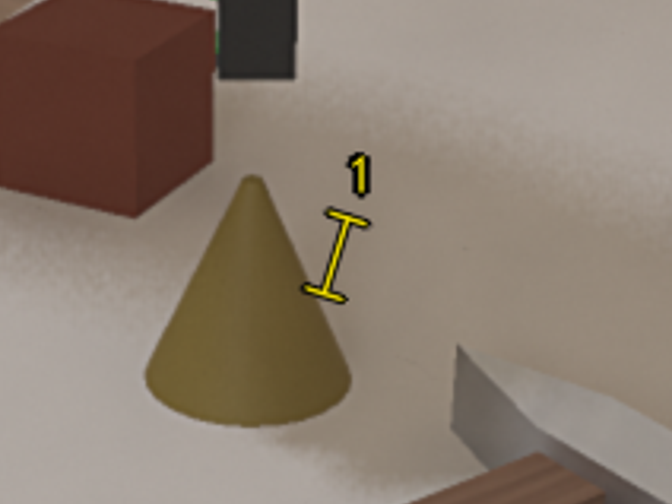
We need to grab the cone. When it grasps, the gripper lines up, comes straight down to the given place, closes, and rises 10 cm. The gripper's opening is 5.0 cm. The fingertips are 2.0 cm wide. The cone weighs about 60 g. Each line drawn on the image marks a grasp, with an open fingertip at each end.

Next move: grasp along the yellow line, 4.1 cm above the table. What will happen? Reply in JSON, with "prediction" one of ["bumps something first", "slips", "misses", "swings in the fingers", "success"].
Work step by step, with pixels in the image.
Open fingertips: (324, 293) and (347, 218)
Way in: clear.
Between the pads: nothing. They close 0.2 cm to the side of it.
Answer: {"prediction": "misses"}
